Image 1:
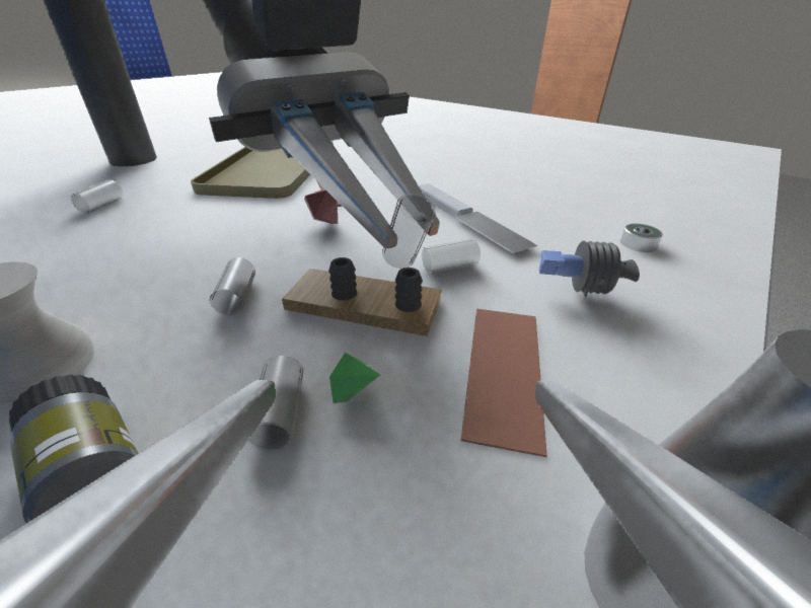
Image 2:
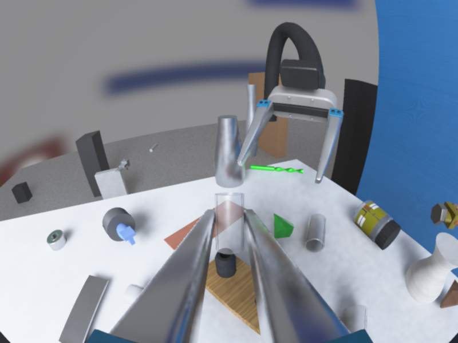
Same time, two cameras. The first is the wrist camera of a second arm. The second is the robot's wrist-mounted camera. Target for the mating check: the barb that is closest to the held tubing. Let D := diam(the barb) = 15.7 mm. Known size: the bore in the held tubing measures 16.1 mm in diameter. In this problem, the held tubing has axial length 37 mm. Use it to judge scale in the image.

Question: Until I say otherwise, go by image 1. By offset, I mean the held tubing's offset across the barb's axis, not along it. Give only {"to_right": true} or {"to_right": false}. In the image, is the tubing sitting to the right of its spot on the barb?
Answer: {"to_right": false}
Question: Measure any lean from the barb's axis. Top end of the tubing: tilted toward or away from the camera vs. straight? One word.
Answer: toward
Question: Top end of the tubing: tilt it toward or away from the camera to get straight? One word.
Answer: away
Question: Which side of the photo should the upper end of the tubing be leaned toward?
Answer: The left.
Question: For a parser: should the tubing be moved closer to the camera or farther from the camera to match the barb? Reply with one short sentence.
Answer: It should be moved closer to the camera.
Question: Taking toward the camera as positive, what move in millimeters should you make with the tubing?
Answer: 1.4 mm
